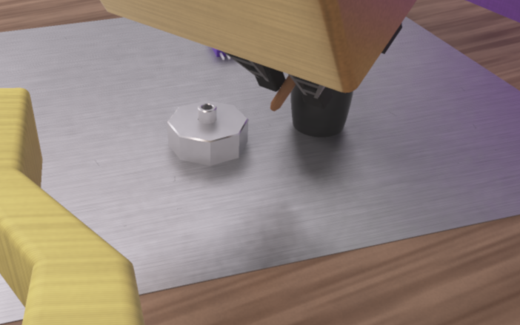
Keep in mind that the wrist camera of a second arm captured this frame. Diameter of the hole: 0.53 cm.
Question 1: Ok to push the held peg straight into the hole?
No. Swing the held peg's top 21° left and 18° farther from the camera, pivoting on its tip. Move the held peg 29 mm left and 15 mm farther from the camera. Then guide it straight in.

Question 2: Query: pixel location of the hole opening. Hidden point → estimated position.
(207, 106)

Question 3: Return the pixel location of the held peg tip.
(273, 108)

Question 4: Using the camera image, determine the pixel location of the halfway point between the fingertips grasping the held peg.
(294, 90)

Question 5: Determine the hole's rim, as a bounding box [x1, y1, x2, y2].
[201, 103, 212, 109]

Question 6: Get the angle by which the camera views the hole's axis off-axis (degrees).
61°

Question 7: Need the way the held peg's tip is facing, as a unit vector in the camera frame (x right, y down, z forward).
[-0.30, 0.56, 0.77]

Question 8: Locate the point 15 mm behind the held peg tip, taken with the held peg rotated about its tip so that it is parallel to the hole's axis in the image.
(275, 76)

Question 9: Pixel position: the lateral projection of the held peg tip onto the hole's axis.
(207, 91)

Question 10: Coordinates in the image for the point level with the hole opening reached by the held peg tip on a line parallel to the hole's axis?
(272, 124)
